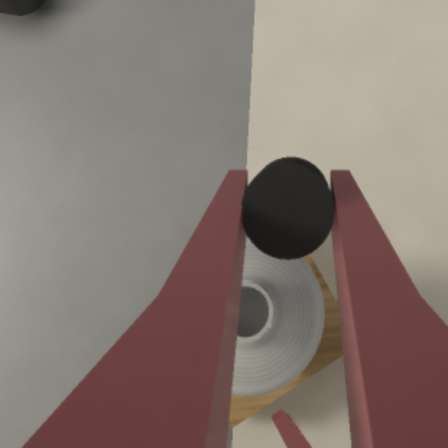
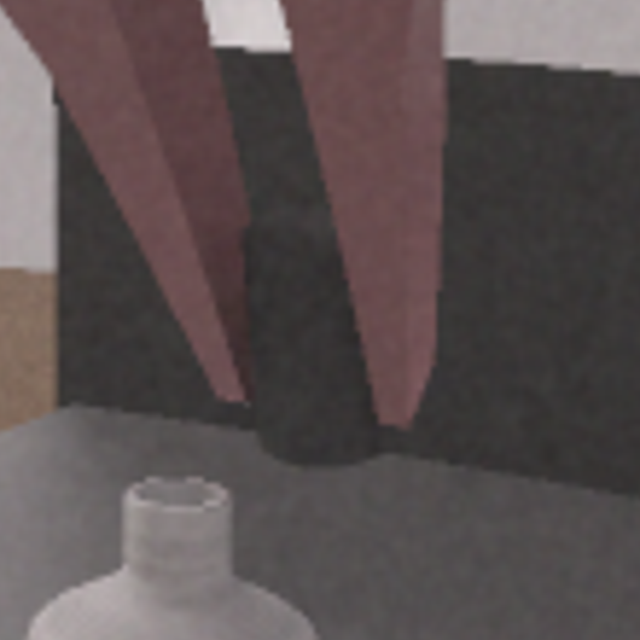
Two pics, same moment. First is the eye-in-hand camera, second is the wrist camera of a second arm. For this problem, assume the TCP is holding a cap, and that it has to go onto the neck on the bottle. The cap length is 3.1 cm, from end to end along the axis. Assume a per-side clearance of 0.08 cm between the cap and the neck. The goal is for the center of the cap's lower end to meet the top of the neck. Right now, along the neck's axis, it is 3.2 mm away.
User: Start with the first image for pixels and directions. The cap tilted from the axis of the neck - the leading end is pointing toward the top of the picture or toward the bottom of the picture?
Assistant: up
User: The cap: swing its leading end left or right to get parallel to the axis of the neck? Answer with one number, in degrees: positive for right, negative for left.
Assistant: -1
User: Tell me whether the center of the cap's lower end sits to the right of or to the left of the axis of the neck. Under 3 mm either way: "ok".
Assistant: right
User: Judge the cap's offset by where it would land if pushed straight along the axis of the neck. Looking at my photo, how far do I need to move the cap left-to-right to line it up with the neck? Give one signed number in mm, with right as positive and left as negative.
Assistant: -10.7 mm
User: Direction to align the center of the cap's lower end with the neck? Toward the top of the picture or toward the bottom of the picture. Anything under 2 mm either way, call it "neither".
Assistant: down
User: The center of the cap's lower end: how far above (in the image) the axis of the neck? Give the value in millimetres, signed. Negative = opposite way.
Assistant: 25.8
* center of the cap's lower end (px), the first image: (290, 196)
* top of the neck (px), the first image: (245, 311)
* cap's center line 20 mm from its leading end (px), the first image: (288, 205)
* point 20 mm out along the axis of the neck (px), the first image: (240, 310)
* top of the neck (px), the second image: (178, 493)
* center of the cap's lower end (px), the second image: (327, 437)
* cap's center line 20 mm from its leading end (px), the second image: (319, 303)
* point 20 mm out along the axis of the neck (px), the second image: (182, 339)
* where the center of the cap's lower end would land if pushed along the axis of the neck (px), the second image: (325, 459)
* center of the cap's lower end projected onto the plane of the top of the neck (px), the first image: (290, 198)
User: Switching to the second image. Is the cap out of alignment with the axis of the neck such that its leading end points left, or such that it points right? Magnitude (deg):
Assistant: right, 6°
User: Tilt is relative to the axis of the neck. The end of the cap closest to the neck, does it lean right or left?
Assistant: It leans right.
